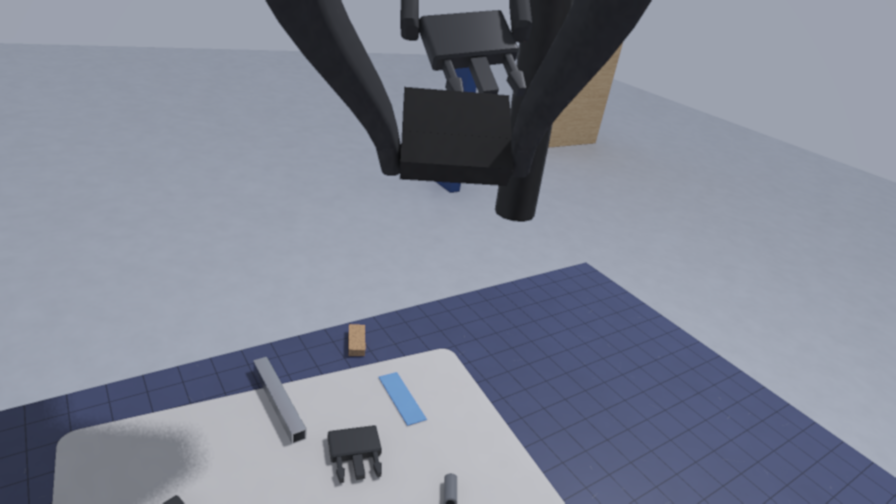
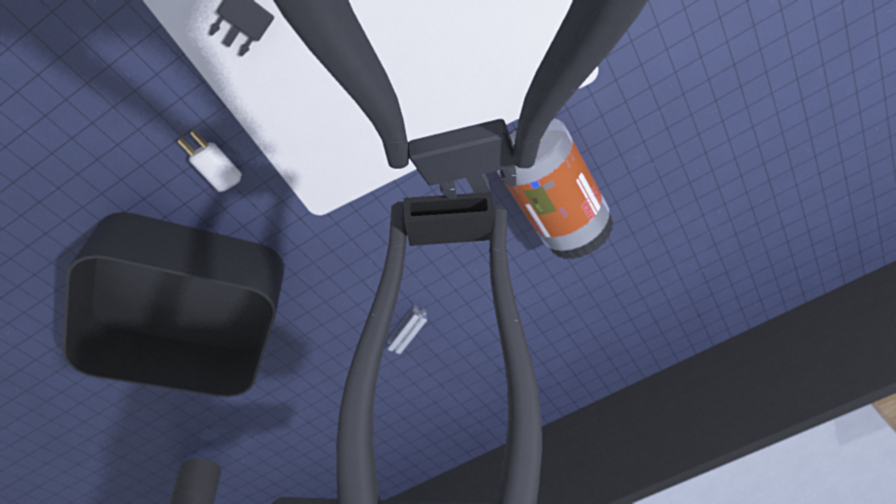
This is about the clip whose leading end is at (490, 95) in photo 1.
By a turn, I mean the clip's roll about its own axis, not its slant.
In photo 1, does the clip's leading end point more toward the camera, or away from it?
Toward
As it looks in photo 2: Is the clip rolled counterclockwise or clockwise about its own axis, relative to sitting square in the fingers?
Counterclockwise
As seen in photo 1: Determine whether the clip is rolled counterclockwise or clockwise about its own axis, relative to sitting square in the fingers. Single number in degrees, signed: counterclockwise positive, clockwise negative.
-6.3
